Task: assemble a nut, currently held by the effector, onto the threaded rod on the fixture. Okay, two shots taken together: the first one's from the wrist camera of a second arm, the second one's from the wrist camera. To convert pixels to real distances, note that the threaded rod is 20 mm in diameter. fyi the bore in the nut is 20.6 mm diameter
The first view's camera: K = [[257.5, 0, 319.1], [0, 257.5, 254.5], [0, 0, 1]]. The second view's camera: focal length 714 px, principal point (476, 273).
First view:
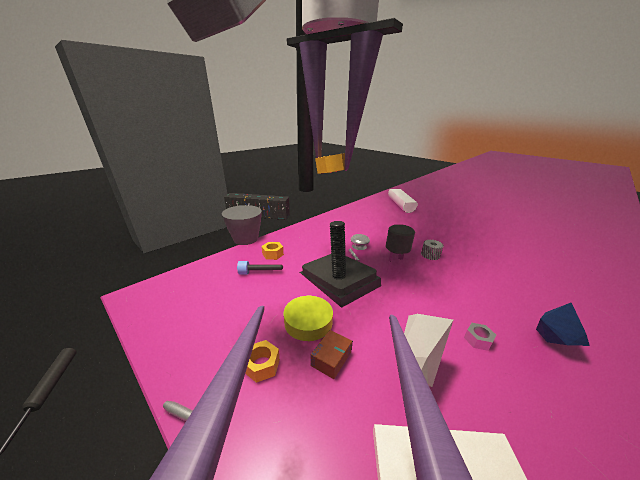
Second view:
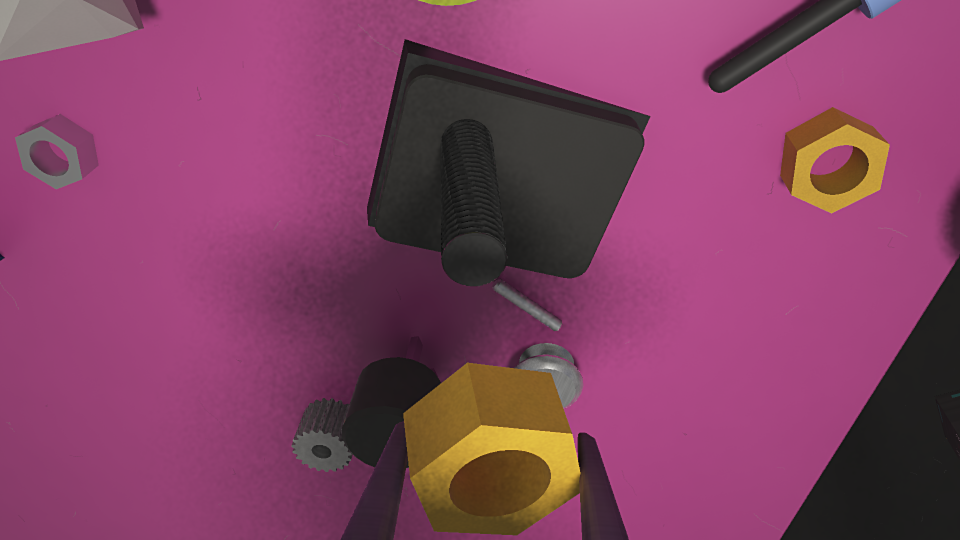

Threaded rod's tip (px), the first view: (337, 223)
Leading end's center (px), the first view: (333, 170)
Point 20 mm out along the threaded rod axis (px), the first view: (336, 207)
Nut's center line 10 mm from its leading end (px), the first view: (332, 161)
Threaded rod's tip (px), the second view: (474, 261)
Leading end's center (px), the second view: (485, 420)
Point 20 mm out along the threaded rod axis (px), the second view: (477, 304)
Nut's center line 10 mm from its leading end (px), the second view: (494, 456)
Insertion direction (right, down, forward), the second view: [-0.04, -0.60, 0.80]
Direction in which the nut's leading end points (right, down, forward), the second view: [-0.16, -0.58, 0.80]
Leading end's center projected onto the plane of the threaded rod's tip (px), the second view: (474, 251)
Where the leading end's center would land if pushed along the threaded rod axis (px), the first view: (335, 223)

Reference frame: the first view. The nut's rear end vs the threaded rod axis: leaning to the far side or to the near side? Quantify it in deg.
4° to the far side

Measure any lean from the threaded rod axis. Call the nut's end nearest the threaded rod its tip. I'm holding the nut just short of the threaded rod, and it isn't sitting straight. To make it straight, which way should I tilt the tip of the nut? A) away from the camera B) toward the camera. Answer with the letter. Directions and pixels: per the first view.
A

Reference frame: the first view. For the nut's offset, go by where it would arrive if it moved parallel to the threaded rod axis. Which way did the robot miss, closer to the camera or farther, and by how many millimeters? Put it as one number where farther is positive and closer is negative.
-2.9 mm

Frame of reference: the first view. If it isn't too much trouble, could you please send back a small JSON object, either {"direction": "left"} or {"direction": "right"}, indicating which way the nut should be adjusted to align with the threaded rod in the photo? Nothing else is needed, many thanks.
{"direction": "right"}

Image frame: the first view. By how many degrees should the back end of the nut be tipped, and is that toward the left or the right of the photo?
6°, toward the right.

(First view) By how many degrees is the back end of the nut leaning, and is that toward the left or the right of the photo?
6°, toward the left.

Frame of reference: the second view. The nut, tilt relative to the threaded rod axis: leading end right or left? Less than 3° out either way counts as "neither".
Left
